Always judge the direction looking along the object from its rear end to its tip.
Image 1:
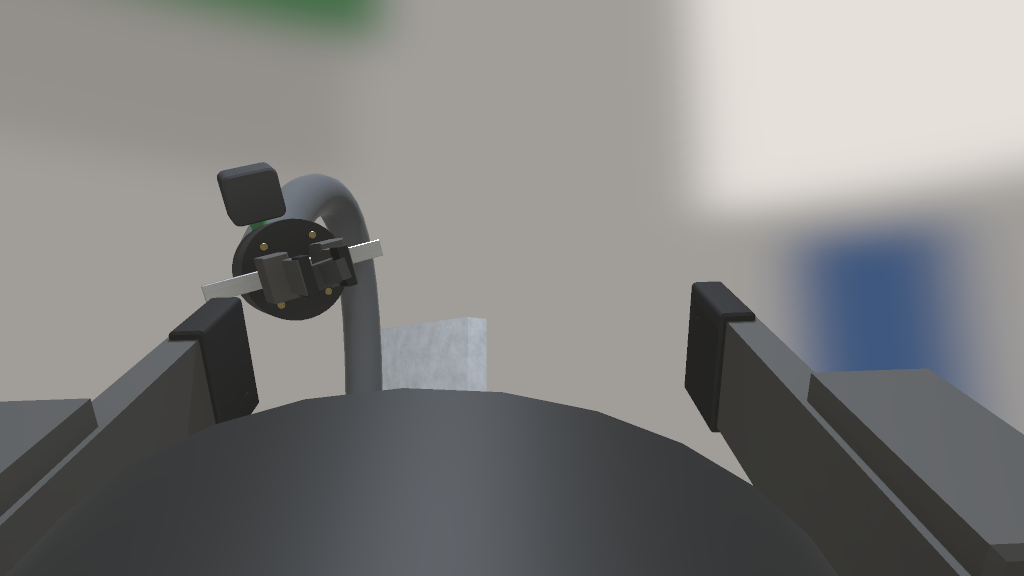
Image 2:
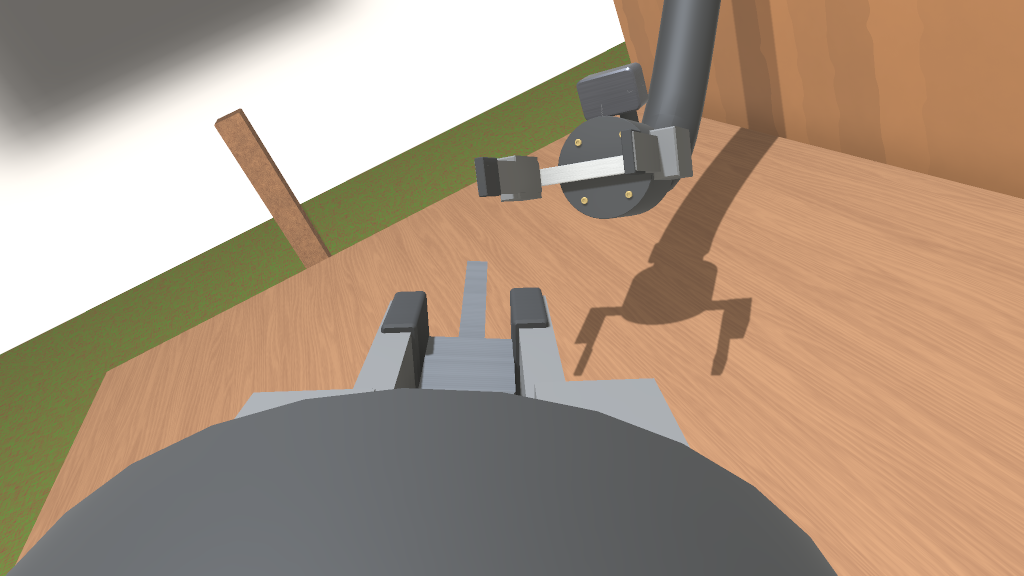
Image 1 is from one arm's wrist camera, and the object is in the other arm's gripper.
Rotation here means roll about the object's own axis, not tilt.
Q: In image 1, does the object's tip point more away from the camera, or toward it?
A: Toward
